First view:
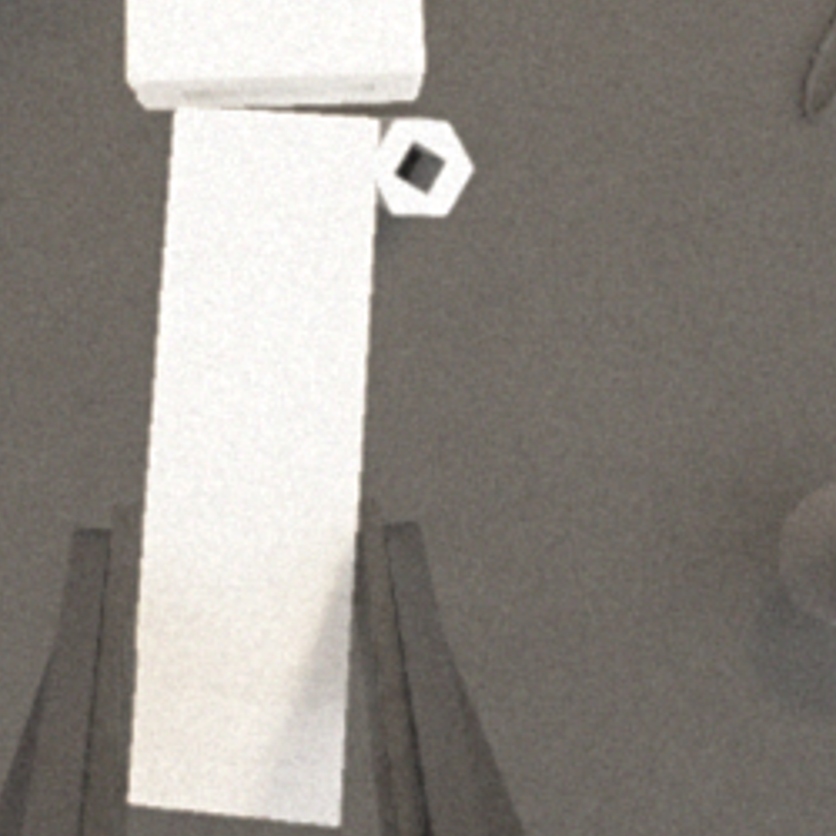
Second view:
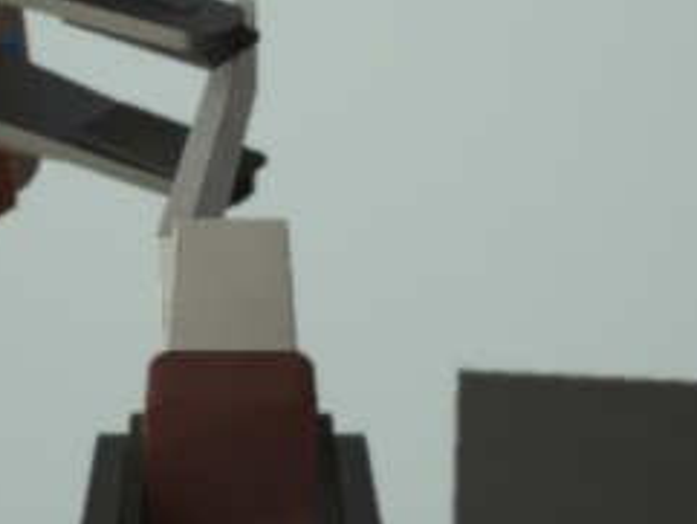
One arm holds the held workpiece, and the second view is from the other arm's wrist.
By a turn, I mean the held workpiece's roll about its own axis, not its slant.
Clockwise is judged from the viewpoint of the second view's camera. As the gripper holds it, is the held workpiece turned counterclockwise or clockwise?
clockwise
